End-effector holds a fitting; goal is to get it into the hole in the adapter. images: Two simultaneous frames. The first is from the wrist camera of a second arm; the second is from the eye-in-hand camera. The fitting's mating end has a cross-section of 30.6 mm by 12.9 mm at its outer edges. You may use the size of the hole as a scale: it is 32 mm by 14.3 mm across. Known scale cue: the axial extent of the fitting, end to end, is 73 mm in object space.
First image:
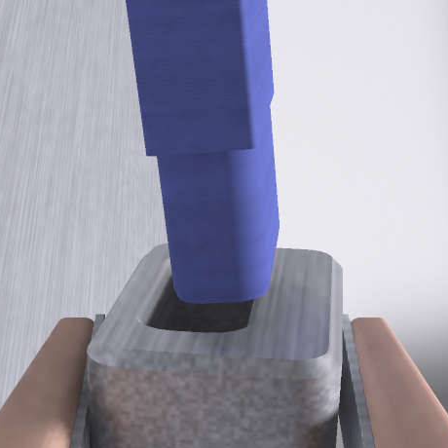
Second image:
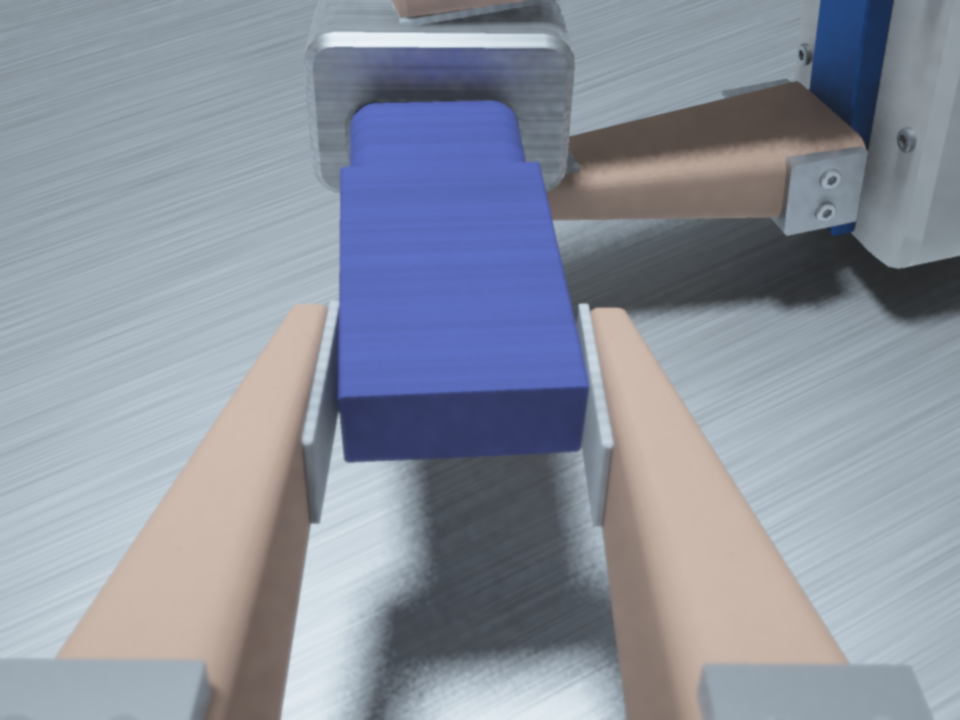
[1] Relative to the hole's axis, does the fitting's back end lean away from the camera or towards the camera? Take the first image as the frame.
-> Towards
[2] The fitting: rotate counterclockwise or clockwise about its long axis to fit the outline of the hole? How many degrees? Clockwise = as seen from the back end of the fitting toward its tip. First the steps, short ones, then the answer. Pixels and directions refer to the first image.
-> Across its tip, its midline runs from (188, 265) to (273, 260)
Matched to the hole, that would run from (188, 265) to (273, 260)
So it's rolled about 0°
=> 0°
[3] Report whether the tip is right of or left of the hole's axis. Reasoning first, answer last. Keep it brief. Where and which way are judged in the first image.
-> Tip at (231, 263), hole at (205, 288)
Gap along the axis ≈ 4.0 mm
Pushed straight in, it lands at (230, 289)
Its miss has a component of 25.0 px right
Scale that way ≈ 6.9 px/mm
Offset = 25.0 / 6.9 = 3.6 mm
=> Right
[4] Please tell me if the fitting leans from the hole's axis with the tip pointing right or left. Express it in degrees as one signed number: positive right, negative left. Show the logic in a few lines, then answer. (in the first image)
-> Tip at (231, 263)
30 mm back along its center line: (209, 47)
If it were straight, that would be at (236, 45)
The difference has a component of 27.6 px left
At about 7.63 px/mm, that's 27.6 / 7.63 = 3.6 mm
Its back end leans asin(3.6 / 30) = 7° that way, so its tip points right
=> 7
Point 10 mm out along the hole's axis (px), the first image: (206, 221)
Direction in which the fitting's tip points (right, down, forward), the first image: [0.10, 0.90, 0.43]
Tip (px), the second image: (434, 131)
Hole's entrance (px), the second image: (435, 139)
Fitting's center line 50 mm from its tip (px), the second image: (452, 313)
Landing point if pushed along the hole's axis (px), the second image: (433, 121)
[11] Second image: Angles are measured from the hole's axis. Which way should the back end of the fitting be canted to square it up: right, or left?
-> It should be canted left.
